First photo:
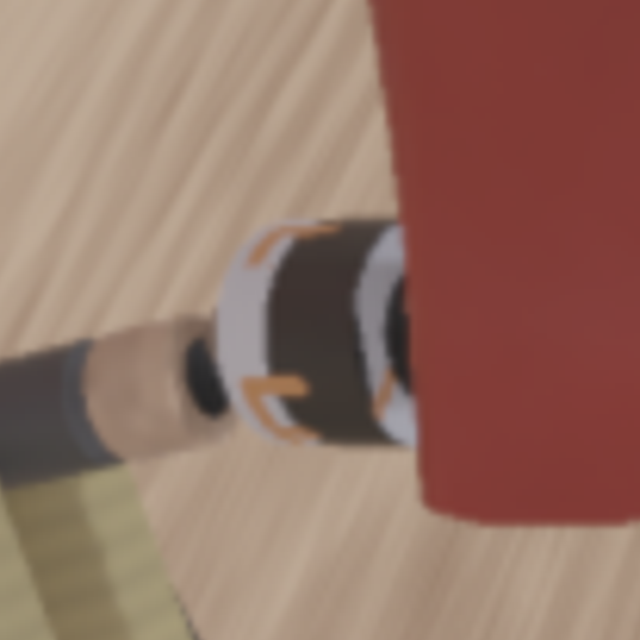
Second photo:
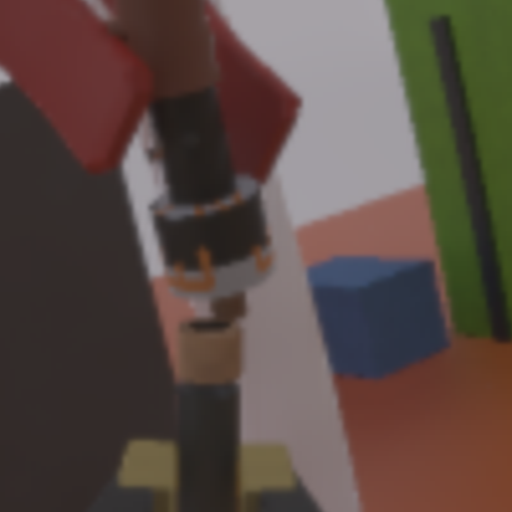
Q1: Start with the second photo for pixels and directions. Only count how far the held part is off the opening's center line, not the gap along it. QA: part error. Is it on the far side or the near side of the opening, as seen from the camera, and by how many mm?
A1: Far side, 2 mm
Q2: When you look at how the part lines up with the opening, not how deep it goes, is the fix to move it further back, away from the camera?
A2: No
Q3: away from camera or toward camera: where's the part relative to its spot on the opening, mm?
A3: away from camera, 2 mm
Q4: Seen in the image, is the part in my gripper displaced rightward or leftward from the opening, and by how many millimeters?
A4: Rightward, 3 mm
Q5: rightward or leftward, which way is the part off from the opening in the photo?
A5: rightward
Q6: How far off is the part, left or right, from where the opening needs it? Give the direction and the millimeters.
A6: 3 mm right
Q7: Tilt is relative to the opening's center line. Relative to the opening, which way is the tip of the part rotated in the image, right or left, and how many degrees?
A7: Right, 12 degrees
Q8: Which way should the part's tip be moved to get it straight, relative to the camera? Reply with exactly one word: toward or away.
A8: toward
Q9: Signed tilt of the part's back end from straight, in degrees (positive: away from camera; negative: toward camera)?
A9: -9°
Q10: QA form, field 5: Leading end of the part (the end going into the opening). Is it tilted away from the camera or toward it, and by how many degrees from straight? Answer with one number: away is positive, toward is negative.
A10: 9°
